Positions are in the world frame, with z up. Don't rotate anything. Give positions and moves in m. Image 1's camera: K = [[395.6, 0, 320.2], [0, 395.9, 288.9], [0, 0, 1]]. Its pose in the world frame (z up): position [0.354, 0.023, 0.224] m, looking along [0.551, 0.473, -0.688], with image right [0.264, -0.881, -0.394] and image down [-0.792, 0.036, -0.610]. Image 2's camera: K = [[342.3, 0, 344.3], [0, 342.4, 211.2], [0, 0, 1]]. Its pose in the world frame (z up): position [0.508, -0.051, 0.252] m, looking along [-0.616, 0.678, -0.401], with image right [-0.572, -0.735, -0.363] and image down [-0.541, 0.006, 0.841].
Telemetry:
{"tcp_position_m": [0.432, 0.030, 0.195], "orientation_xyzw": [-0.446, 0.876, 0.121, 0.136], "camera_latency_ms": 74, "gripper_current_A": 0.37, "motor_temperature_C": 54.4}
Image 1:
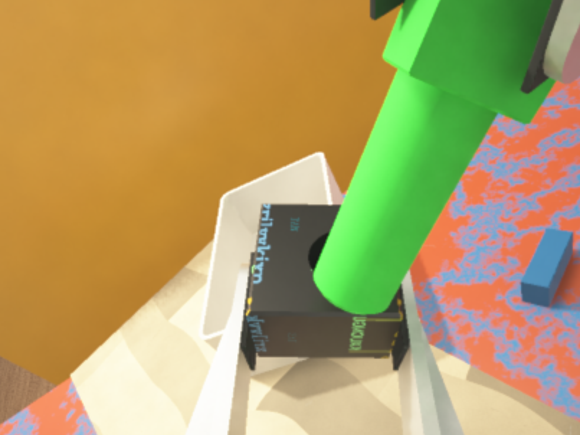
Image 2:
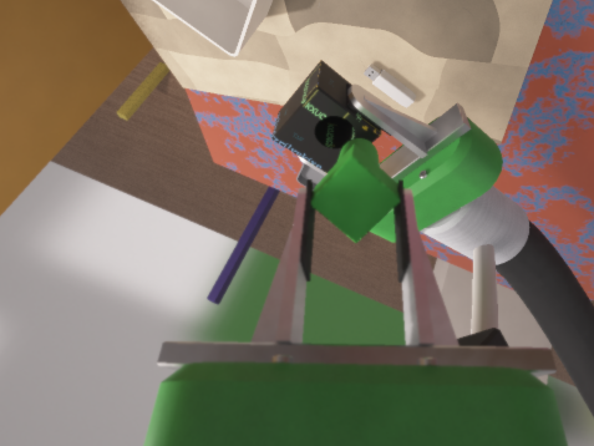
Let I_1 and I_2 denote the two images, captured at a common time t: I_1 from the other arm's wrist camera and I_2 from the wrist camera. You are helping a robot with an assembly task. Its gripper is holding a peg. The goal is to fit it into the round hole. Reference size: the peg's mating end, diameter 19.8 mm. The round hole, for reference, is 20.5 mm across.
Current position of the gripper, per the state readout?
[0.432, 0.030, 0.195]
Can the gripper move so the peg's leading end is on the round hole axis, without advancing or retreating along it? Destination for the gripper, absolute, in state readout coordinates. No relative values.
[0.448, 0.034, 0.197]
